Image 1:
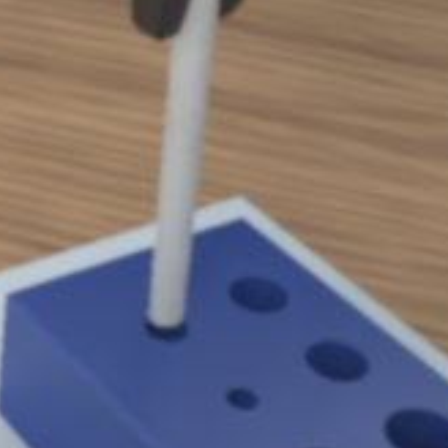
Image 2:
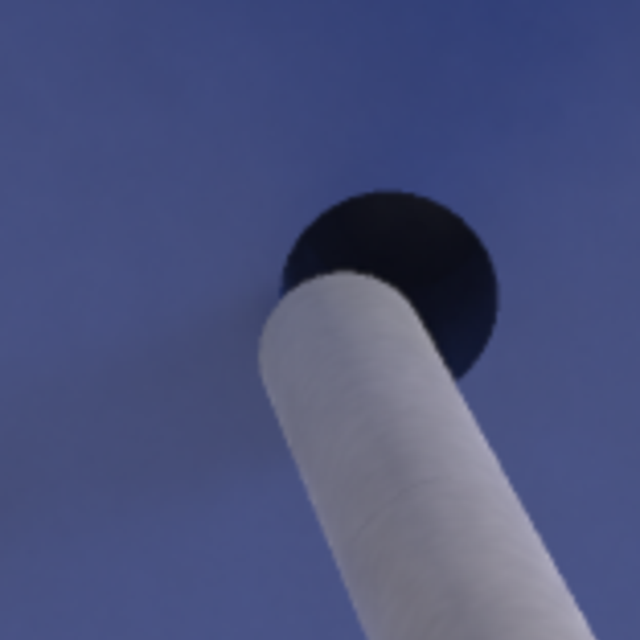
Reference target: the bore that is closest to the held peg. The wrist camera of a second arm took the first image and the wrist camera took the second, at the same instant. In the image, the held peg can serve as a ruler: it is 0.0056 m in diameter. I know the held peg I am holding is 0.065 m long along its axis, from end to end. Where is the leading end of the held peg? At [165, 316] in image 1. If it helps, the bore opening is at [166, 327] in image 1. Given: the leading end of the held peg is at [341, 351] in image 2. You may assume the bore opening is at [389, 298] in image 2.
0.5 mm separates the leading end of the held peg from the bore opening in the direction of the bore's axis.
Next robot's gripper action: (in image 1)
Swing the held peg's tail end 4 degrees right and 6 degrees to the far side, pivoting on its tip. Move the held peg 2.3 mm to the near side. Then slide it straight in.

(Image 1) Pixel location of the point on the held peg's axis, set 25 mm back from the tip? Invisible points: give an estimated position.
[177, 198]

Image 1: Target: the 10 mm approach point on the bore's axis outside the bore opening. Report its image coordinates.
[176, 280]

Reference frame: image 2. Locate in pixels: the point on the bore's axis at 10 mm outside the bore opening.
[385, 369]

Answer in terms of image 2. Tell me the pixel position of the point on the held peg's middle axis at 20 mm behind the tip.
[415, 507]

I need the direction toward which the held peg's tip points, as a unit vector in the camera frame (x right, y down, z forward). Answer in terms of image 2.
[-0.16, -0.23, 0.96]

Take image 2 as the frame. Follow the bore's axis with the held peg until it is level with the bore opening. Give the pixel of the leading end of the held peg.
[341, 348]

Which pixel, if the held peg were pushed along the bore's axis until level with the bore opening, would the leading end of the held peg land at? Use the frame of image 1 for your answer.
[165, 318]
